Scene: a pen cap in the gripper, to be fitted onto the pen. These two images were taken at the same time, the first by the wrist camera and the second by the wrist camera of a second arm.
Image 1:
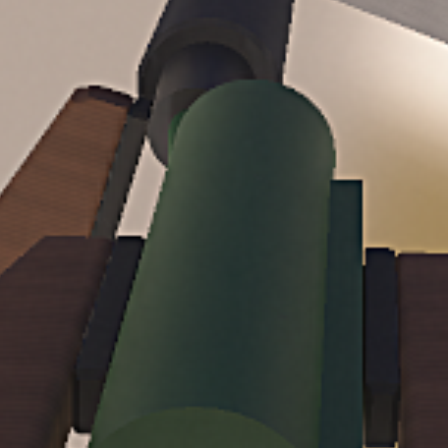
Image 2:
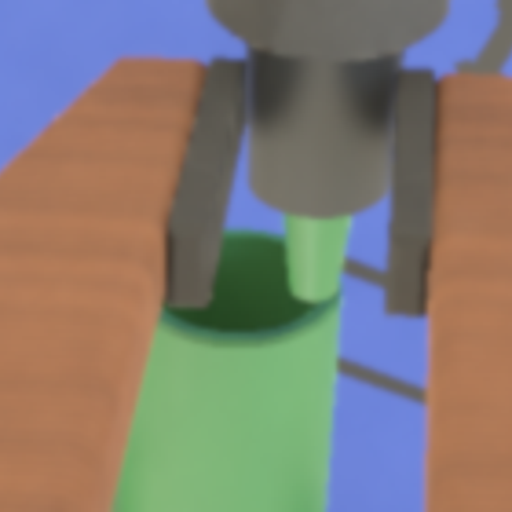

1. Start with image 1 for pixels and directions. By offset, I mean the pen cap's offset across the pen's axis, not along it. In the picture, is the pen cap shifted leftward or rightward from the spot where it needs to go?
It's shifted rightward.

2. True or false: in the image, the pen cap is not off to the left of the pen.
True

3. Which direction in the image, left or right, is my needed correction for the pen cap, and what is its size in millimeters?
Left, 5.6 mm

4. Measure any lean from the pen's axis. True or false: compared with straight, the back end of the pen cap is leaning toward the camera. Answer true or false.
false

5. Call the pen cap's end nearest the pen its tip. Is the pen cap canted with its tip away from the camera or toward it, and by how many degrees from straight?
Tip toward the camera, 3°

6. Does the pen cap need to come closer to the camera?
No.

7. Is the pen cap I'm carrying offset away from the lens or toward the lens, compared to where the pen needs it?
It's offset toward the lens.
